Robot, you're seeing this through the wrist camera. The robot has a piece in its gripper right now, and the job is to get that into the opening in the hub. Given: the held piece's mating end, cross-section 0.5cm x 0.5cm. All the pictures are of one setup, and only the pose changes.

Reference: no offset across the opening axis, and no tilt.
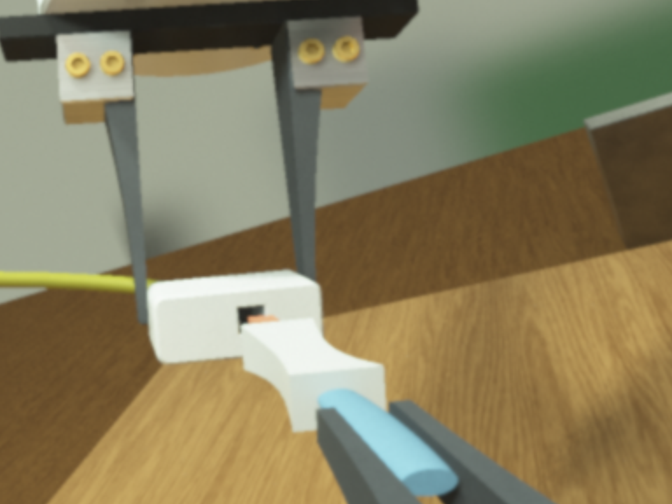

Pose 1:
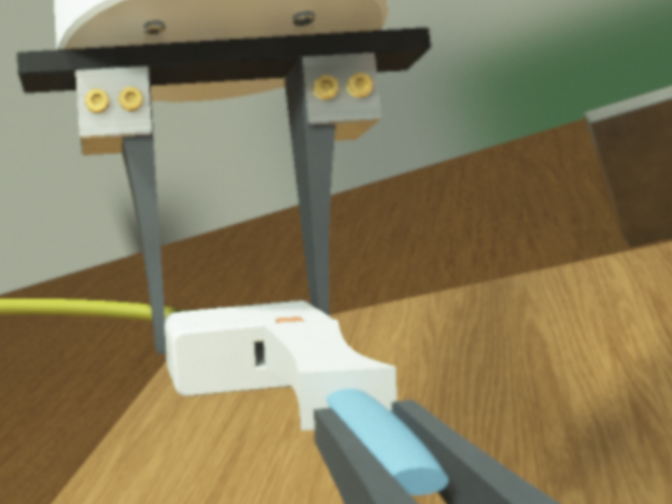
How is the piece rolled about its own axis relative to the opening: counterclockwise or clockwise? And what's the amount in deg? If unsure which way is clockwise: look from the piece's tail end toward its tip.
clockwise, 0.9°
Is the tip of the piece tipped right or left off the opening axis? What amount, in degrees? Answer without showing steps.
right, 5.0°
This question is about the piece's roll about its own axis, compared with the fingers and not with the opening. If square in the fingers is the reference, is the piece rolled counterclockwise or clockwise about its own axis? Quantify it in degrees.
clockwise, 1.0°
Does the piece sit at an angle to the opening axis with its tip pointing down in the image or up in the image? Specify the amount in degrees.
down, 0.9°
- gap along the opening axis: 1.2 cm
